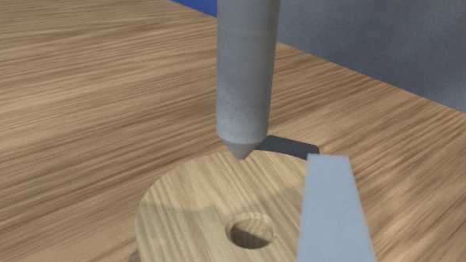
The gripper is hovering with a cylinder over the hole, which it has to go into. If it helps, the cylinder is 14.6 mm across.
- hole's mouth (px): (251,229)
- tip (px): (240,157)
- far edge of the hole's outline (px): (251,215)
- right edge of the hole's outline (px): (273,230)
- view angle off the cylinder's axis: 58 deg
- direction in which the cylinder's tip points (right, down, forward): [-0.12, 0.81, 0.58]
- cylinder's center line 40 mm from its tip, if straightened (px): (242,14)
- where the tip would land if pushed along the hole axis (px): (239,231)
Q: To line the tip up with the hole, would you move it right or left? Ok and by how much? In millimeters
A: right, 4.2 mm
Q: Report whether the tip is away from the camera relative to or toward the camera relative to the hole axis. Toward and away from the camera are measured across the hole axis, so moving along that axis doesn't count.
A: toward
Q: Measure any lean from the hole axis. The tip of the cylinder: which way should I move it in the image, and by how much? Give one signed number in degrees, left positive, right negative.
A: -2°
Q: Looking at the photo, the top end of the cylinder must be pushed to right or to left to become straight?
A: left
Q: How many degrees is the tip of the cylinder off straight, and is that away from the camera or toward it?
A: 2°, toward the camera
